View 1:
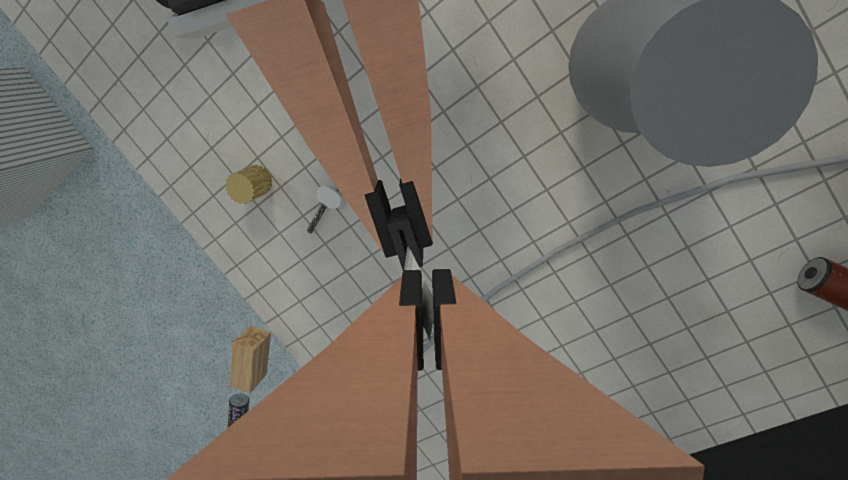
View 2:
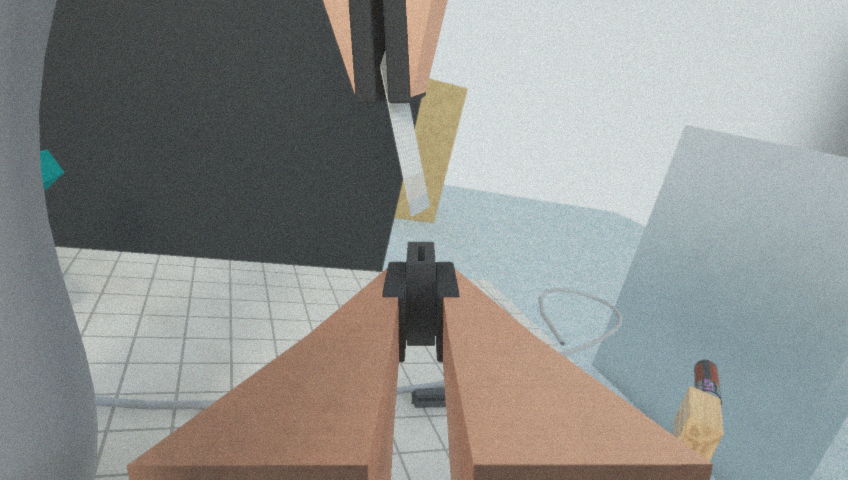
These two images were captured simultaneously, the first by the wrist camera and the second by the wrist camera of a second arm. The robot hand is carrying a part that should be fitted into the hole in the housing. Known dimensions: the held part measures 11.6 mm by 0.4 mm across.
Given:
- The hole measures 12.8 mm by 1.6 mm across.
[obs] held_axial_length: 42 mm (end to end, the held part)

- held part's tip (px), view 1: (405, 262)
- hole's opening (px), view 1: (405, 246)
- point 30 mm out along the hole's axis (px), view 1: (401, 277)
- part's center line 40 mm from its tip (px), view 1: (431, 317)
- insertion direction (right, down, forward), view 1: [0.01, -0.31, 0.95]
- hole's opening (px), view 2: (420, 252)
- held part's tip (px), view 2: (420, 211)
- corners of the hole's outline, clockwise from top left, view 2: (418, 244), (423, 244), (423, 260), (417, 260)
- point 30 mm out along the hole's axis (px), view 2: (420, 142)
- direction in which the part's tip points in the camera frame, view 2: [0.20, 0.96, 0.21]
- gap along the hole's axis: 11.1 mm
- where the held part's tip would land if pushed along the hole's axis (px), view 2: (420, 249)
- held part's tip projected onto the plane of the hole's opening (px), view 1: (407, 251)
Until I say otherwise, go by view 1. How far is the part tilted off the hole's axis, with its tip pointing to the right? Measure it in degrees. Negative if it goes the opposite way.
-13
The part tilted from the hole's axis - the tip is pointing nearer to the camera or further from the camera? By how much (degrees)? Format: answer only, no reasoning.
0 deg
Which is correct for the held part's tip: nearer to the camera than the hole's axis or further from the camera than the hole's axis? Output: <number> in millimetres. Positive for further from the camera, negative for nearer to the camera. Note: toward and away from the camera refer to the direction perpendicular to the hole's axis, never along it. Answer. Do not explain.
1.9
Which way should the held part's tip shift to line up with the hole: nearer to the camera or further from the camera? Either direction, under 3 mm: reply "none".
none
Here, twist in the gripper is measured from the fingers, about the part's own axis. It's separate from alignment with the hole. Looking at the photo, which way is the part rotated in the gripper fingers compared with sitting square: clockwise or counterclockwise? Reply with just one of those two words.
clockwise
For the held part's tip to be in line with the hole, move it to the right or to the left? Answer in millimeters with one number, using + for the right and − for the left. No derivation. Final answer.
-0.9
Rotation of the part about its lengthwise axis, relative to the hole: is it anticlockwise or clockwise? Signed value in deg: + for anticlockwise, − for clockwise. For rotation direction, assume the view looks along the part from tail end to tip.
-24
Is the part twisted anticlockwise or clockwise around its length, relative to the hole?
clockwise
